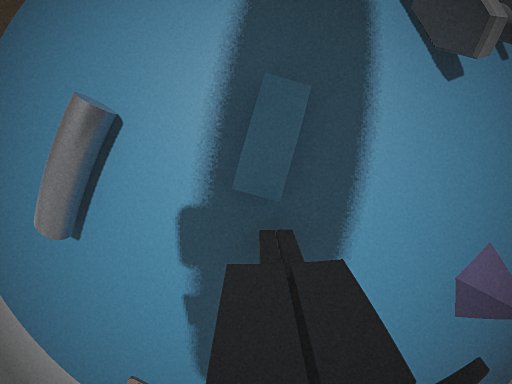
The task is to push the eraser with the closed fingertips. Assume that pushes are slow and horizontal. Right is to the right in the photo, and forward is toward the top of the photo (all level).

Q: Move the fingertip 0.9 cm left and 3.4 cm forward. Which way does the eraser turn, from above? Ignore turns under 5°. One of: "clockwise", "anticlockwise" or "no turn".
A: clockwise
